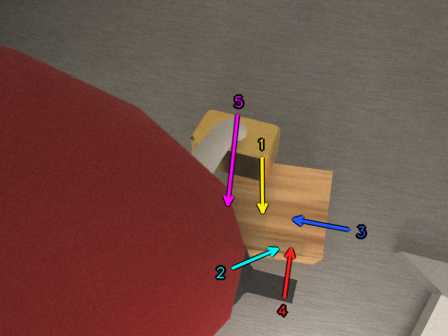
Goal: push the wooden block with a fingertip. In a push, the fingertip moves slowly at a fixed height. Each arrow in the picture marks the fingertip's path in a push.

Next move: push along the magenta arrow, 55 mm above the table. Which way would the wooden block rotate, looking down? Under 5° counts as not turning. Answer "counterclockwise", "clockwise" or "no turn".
counterclockwise
